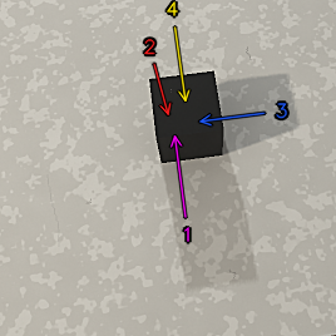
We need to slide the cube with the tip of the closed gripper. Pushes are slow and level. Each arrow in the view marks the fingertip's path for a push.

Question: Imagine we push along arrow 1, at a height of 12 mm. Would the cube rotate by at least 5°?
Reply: Yes
